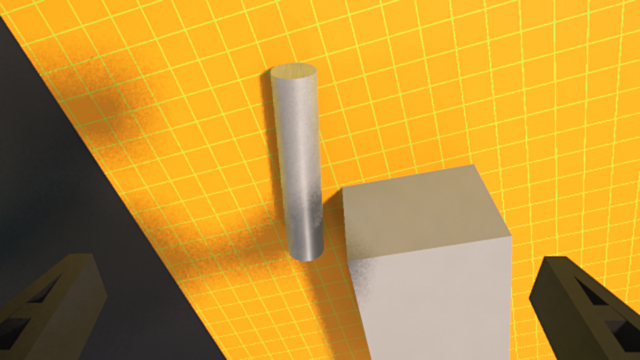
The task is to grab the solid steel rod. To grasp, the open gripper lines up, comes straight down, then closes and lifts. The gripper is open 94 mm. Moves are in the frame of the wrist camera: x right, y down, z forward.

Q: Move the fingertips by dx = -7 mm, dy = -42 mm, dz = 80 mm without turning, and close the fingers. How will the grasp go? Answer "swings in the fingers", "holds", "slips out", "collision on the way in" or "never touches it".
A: never touches it

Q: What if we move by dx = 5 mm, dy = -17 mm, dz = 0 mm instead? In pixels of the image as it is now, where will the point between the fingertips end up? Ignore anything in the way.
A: (341, 199)
